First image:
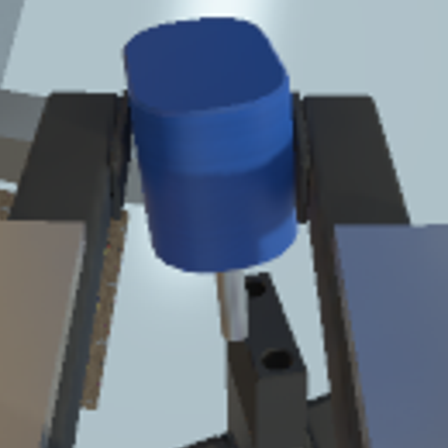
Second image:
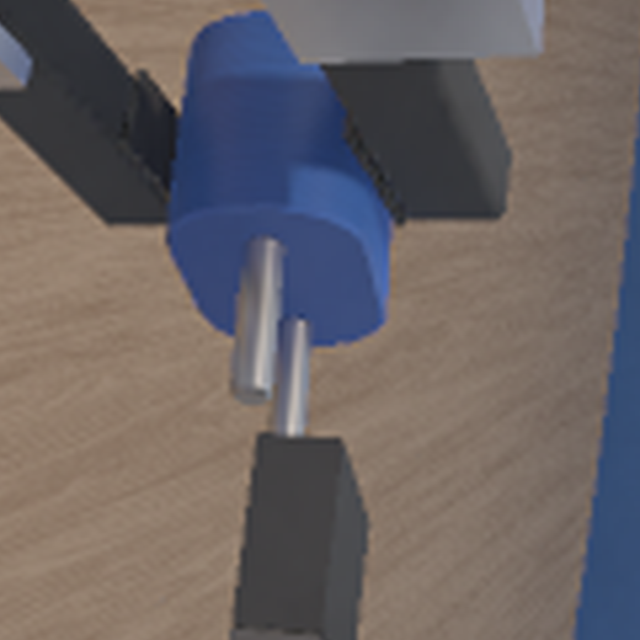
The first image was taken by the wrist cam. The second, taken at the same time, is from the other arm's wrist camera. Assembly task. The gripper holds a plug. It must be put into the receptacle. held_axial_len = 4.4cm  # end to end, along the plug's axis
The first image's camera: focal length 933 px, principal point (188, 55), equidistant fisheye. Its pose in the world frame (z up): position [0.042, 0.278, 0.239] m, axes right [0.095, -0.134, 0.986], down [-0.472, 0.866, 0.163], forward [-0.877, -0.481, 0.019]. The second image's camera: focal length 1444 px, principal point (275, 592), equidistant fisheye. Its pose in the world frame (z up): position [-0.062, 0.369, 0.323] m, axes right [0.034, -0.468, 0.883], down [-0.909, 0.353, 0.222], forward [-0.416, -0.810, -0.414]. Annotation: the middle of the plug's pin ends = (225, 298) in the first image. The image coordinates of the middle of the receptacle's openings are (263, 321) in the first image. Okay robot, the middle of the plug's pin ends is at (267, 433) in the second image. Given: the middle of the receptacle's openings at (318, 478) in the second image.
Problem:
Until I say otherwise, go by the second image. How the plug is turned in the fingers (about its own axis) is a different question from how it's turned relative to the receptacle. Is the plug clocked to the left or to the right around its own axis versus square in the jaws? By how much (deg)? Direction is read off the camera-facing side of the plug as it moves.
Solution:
right, 9.2°

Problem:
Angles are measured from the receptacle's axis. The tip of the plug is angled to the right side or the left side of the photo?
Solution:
It is angled to the right side.

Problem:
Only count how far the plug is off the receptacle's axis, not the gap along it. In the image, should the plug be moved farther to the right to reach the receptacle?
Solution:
Yes

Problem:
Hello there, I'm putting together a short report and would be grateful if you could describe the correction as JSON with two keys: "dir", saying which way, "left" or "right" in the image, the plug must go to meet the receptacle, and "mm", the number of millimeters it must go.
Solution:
{"dir": "right", "mm": 6}

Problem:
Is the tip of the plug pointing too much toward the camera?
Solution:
Yes

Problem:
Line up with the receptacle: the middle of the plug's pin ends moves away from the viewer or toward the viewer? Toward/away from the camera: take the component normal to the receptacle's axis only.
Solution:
toward

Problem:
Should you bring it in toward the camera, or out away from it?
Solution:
In toward the camera

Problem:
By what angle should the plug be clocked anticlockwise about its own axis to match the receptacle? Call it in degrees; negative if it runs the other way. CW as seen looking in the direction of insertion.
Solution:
1.7

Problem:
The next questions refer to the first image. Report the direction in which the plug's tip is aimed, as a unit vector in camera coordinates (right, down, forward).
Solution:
[0.10, 0.91, 0.40]

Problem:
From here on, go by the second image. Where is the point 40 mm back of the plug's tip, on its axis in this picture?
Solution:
(294, 120)

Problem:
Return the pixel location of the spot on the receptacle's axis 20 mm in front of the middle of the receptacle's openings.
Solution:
(339, 303)

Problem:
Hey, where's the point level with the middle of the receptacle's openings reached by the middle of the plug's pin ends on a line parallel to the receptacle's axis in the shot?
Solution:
(261, 478)

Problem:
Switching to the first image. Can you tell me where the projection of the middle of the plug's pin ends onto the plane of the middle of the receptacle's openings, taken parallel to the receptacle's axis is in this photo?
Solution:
(226, 321)

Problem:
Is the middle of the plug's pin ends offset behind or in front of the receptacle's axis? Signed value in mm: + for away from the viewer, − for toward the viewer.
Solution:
0
